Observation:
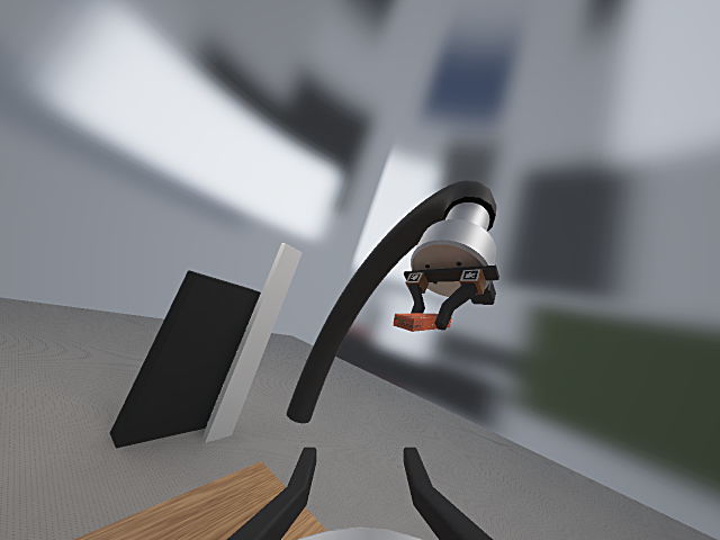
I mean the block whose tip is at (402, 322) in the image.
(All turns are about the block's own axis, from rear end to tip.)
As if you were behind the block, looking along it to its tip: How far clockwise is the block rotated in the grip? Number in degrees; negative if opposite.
-9
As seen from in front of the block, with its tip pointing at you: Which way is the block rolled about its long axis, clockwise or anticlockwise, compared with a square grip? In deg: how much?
Clockwise, 9 degrees
